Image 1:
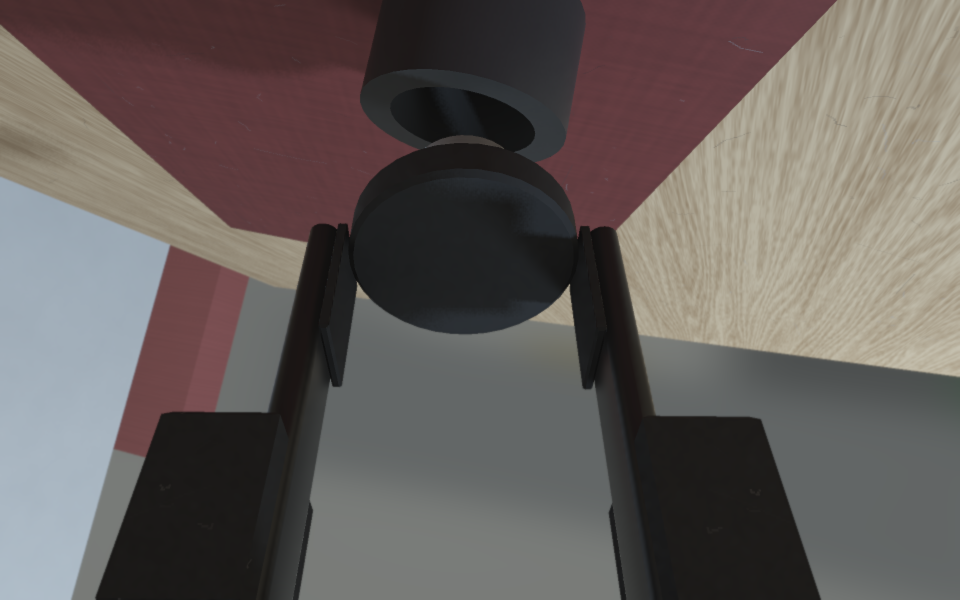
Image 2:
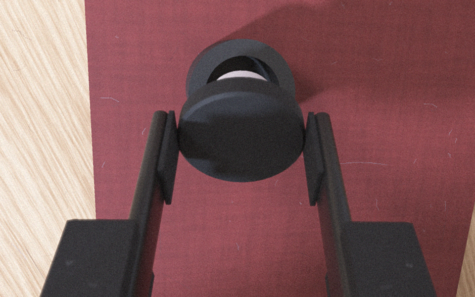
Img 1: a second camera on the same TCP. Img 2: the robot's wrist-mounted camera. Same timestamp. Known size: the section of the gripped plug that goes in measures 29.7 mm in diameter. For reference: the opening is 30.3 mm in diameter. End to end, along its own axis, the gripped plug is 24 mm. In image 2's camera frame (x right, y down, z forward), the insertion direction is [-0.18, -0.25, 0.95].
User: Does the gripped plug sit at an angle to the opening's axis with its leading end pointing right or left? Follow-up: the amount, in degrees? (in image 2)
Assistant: Right, 9 deg
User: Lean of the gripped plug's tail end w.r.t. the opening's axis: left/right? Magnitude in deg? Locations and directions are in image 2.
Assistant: Left, 9 deg
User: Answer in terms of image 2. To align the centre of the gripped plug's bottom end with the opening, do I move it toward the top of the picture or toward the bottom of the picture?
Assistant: Down
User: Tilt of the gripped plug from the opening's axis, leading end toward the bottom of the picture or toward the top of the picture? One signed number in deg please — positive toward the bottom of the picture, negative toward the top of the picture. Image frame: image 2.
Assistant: -32
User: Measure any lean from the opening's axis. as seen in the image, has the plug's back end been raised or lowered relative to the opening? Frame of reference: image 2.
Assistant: it's been lowered.
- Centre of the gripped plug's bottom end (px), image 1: (464, 182)
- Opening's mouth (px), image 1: (462, 123)
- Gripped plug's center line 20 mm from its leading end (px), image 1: (463, 250)
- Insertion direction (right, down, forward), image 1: [0.19, -0.97, 0.18]
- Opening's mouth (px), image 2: (243, 95)
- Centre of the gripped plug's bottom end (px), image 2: (241, 96)
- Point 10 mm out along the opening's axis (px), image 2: (248, 98)
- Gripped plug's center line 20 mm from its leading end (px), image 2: (241, 135)
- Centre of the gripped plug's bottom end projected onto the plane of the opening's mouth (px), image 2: (236, 92)
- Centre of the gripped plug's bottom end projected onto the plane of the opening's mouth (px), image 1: (475, 128)
